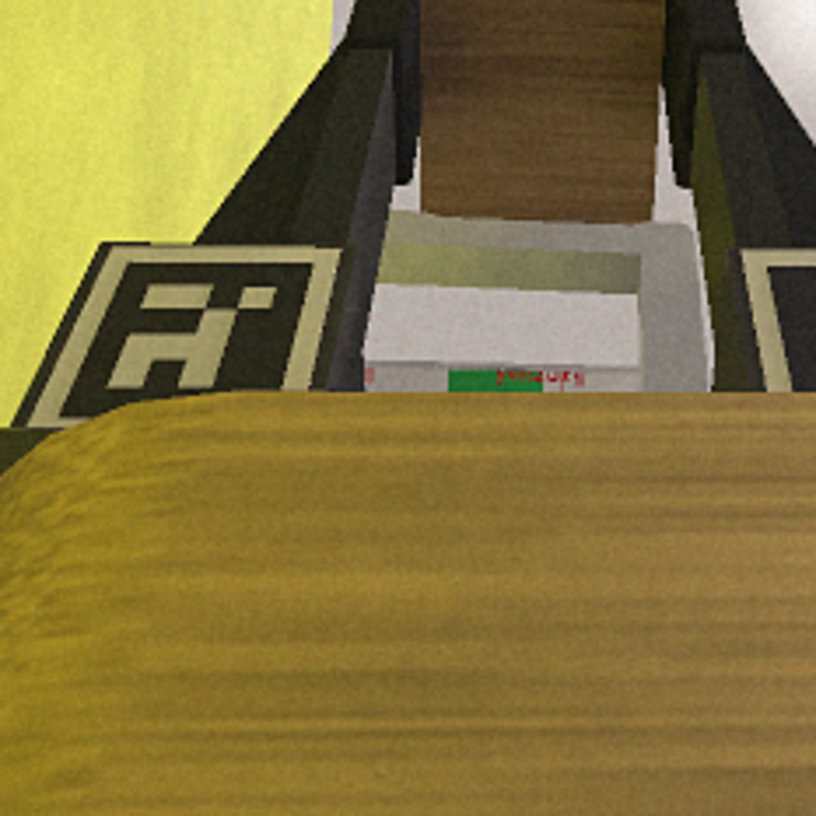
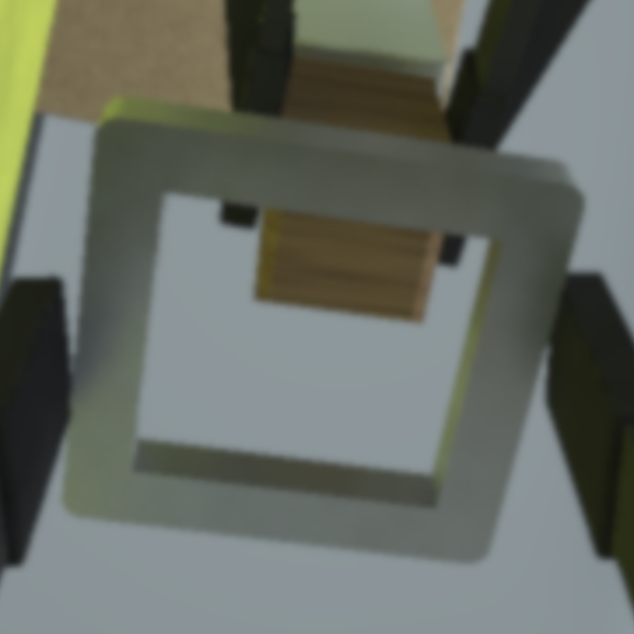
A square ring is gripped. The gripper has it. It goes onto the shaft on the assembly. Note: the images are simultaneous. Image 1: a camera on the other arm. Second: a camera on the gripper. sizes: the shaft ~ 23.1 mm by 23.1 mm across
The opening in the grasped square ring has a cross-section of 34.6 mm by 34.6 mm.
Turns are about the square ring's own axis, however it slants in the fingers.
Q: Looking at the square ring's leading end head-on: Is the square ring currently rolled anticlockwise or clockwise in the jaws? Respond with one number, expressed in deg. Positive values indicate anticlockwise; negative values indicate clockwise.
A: 9
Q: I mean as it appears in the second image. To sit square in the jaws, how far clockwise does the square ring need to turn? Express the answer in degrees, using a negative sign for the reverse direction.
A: -9
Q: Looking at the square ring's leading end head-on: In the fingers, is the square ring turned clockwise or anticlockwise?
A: Anticlockwise
